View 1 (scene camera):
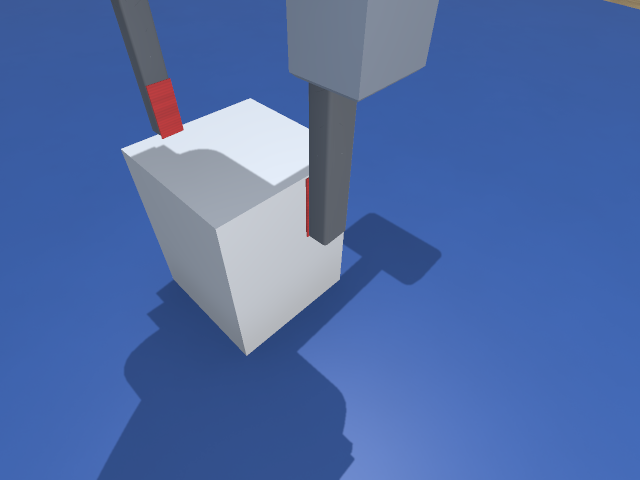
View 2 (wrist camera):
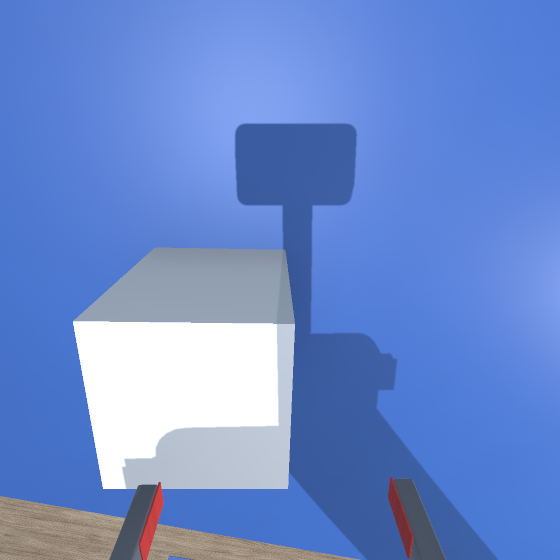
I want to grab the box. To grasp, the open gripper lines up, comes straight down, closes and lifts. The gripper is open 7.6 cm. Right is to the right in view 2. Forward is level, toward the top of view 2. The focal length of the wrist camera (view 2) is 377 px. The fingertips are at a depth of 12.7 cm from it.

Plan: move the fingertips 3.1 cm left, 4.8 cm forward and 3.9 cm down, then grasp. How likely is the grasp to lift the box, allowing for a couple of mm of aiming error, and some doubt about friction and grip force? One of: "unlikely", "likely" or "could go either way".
could go either way

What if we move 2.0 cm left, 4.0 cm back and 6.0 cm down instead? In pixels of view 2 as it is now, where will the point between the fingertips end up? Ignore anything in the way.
(237, 448)

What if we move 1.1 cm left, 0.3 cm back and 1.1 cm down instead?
(247, 471)

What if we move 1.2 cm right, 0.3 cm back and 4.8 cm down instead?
(301, 404)

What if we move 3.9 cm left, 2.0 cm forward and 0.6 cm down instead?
(158, 431)
